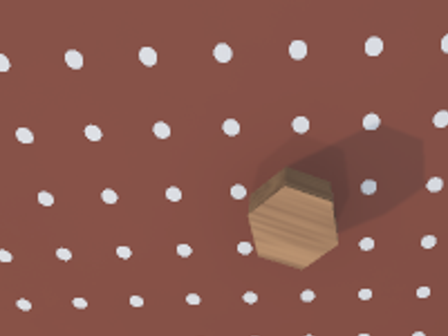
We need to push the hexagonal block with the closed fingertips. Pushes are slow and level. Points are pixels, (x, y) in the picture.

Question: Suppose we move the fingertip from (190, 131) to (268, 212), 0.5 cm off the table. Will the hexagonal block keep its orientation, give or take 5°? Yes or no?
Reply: No
